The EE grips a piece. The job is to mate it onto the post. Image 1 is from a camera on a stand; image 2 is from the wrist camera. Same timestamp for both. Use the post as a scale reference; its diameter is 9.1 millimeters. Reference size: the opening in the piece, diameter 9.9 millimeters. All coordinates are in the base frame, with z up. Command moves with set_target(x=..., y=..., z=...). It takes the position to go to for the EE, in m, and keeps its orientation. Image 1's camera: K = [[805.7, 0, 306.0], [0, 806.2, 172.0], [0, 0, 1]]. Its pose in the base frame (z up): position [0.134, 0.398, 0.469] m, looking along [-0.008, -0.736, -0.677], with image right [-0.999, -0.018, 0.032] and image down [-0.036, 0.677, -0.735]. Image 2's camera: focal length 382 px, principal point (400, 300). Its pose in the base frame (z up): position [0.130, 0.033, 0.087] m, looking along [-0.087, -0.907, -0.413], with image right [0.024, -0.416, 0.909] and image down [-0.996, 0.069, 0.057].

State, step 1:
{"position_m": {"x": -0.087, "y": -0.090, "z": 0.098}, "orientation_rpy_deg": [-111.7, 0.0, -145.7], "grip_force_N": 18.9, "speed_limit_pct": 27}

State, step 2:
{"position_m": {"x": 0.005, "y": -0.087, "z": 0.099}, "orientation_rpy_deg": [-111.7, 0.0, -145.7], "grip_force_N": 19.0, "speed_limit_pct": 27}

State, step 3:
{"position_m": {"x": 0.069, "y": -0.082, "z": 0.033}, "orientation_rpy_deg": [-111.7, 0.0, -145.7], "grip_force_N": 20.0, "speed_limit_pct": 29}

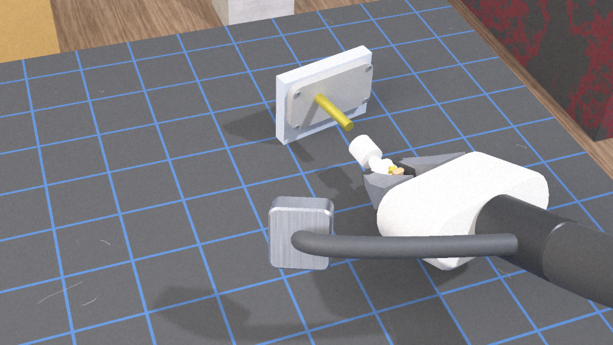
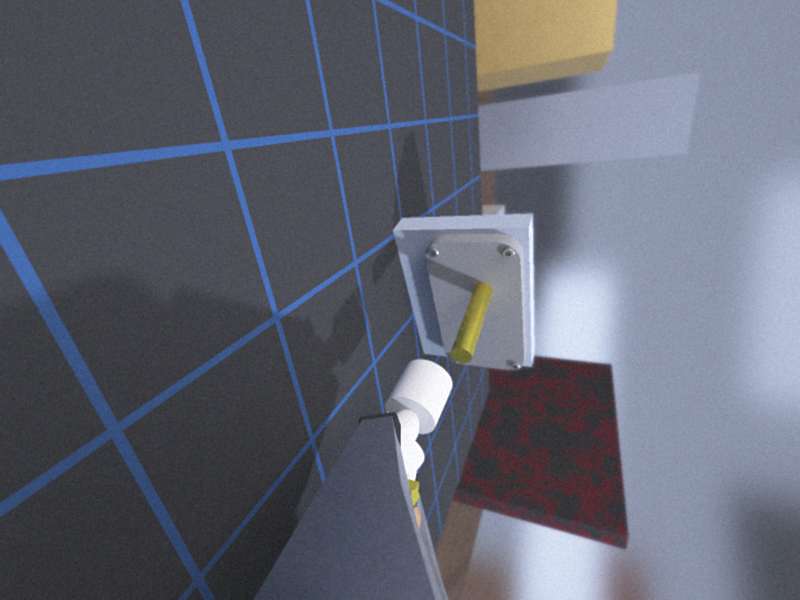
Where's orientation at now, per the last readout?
[-111.7, 0.0, -145.7]
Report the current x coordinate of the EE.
0.069
